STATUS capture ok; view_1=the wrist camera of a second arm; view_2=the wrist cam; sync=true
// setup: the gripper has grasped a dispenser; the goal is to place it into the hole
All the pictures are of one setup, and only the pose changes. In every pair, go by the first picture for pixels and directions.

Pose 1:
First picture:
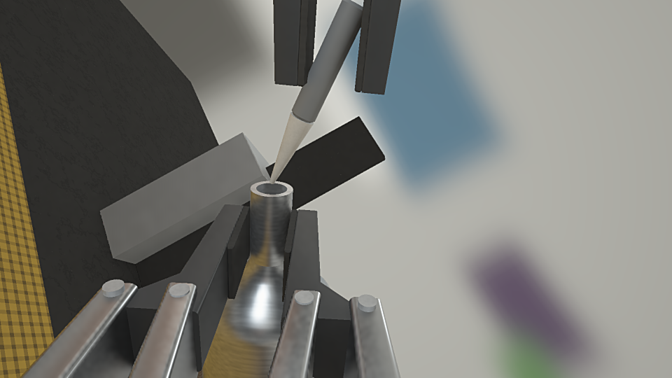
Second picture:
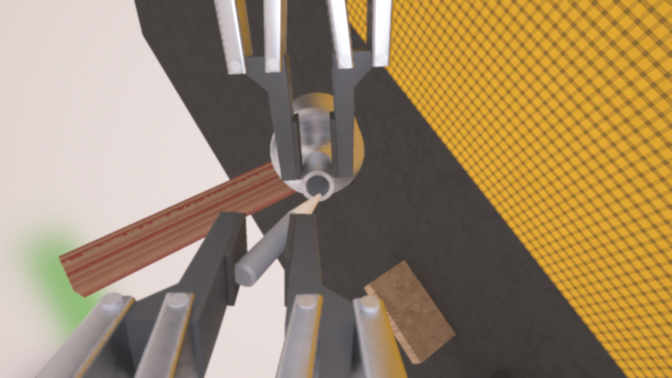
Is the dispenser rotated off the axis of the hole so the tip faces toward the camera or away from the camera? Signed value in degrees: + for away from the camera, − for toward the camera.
4.3
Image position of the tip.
(271,182)
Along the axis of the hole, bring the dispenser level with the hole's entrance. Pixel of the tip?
(271,184)

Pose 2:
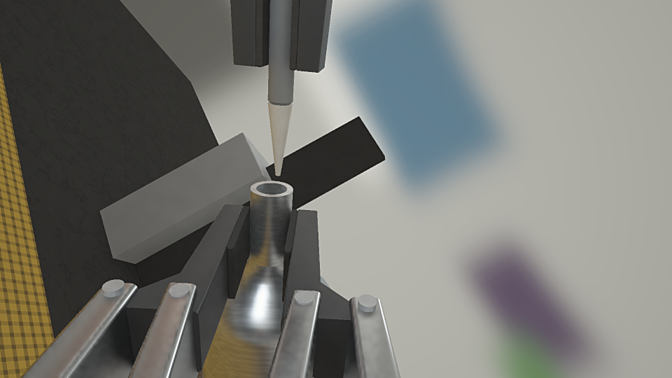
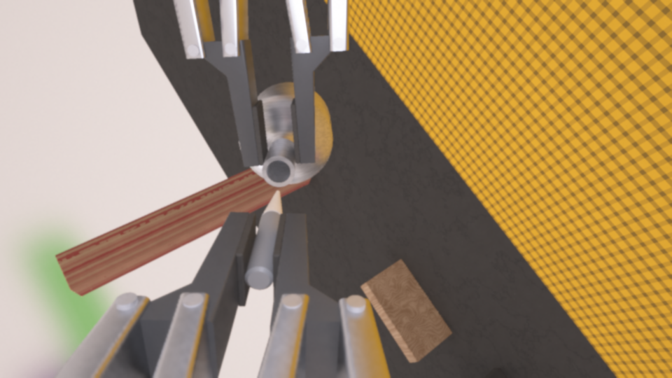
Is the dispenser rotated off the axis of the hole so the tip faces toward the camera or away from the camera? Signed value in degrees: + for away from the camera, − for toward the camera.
0.0
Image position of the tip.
(277,175)
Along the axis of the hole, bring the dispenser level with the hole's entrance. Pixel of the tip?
(277,179)
